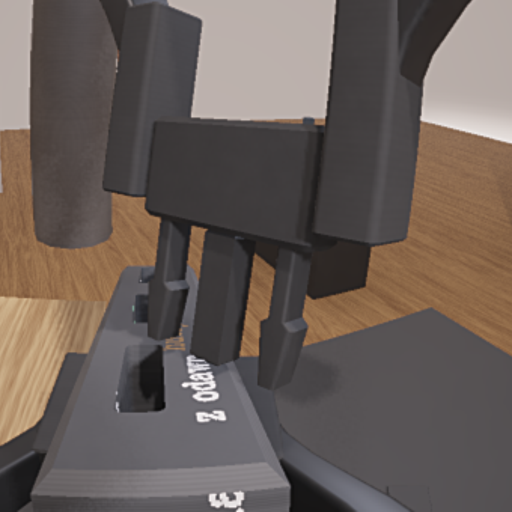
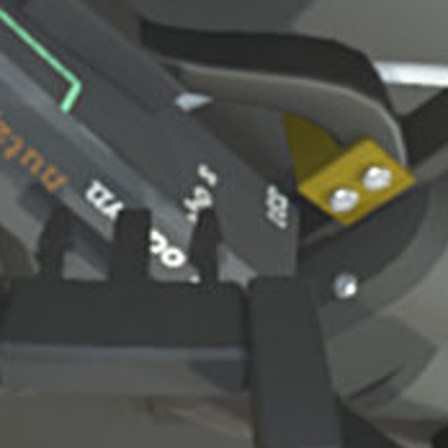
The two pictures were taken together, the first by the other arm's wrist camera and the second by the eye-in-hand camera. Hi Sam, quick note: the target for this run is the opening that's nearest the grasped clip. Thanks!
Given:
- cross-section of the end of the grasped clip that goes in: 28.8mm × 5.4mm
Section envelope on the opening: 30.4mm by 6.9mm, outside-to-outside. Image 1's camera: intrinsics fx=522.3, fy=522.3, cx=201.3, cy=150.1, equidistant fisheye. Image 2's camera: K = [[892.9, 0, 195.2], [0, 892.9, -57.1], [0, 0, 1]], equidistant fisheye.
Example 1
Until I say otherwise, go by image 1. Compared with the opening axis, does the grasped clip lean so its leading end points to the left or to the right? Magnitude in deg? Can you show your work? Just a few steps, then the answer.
Leading end at (214, 358)
30 mm back along its center line: (238, 169)
If it were straight, that would be at (209, 168)
The difference has a component of 28.3 px to the right
At about 6.6 px/mm, that's 28.3 / 6.6 = 4.3 mm
Its rear end leans asin(4.3 / 30) = 8° that way, so its leading end points to the left
Answer: Left, 8°
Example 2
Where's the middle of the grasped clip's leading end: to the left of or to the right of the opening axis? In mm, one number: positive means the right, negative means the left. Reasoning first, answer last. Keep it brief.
Leading end at (214, 358), opening at (142, 373)
Gap along the axis ≈ 2.2 mm
Pushed straight in, it lands at (214, 370)
Its miss has a component of 72.4 px to the right
Scale that way ≈ 6.36 px/mm
Offset = 72.4 / 6.36 = 11.4 mm
Answer: 11.4
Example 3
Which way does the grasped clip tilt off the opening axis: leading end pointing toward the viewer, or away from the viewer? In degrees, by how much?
Away, 4°
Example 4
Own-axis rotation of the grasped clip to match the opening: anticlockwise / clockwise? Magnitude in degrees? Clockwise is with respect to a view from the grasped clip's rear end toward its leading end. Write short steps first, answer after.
Across its leading end, its midline runs from (157, 333) to (282, 386)
Matched to the opening, that would run from (206, 331) to (224, 394)
So it's rolled about 43° anticlockwise
Answer: Clockwise, 43°
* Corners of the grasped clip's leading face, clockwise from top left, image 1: (146, 335), (168, 330), (292, 381), (272, 391)
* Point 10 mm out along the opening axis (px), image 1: (139, 313)
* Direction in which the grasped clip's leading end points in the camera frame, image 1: [-0.12, 0.99, -0.01]
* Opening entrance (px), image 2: (91, 246)
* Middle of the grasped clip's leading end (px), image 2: (134, 220)
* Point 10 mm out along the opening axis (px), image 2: (76, 283)
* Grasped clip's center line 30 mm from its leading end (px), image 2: (123, 341)
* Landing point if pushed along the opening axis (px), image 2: (137, 213)
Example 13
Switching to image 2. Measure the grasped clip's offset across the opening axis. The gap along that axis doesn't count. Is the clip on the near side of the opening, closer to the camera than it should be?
Yes
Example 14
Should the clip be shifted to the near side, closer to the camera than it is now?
No
